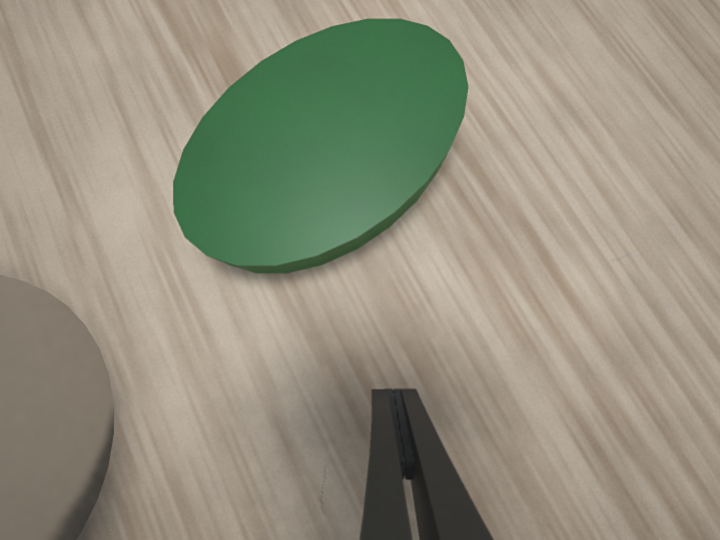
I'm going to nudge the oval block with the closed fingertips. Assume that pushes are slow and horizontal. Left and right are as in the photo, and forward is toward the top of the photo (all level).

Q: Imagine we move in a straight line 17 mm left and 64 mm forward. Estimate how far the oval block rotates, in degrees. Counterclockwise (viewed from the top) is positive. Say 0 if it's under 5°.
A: 0

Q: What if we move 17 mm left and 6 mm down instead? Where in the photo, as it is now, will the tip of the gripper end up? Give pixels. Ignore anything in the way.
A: (340, 389)
